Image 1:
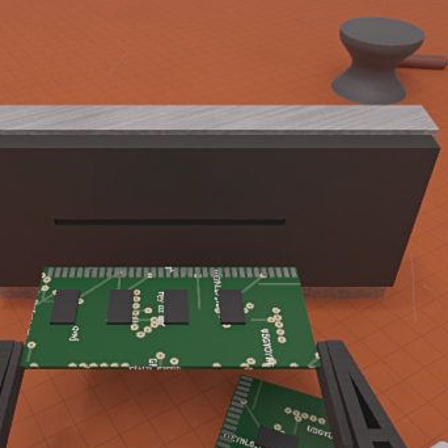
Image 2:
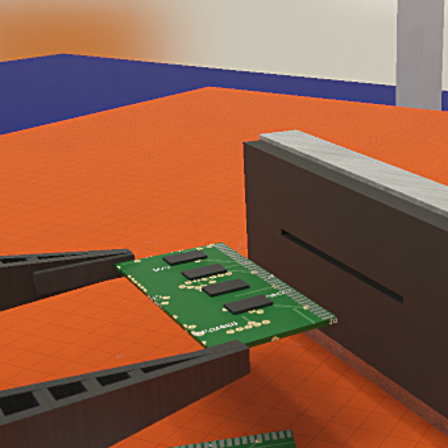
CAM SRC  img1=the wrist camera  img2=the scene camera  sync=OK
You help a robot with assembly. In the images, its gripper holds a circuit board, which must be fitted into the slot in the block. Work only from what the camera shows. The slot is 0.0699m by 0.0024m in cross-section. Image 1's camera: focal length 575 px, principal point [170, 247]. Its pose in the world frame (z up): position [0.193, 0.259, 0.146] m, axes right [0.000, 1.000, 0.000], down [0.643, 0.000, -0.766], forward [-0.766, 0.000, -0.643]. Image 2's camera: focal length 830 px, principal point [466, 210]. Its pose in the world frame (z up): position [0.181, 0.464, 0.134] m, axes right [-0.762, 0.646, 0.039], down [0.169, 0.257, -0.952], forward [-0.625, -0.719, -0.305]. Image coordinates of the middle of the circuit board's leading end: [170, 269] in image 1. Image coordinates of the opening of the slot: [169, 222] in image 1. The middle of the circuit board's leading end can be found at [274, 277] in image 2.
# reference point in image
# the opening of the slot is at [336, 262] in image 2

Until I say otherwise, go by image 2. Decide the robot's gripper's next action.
It's lined up and straight, so guide it straight in.
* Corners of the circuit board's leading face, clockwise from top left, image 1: [49, 266], [291, 266], [290, 271], [50, 271]
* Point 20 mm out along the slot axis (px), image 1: [169, 266]
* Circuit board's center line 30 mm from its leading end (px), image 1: [170, 354]
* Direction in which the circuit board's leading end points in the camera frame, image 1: [0.00, -0.64, 0.77]
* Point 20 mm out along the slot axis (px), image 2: [277, 277]
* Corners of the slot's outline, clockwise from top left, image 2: [281, 228], [401, 296], [401, 304], [282, 235]
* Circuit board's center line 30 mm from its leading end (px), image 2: [173, 302]
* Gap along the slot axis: 21 mm
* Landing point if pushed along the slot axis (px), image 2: [336, 262]
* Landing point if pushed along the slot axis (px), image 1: [170, 222]
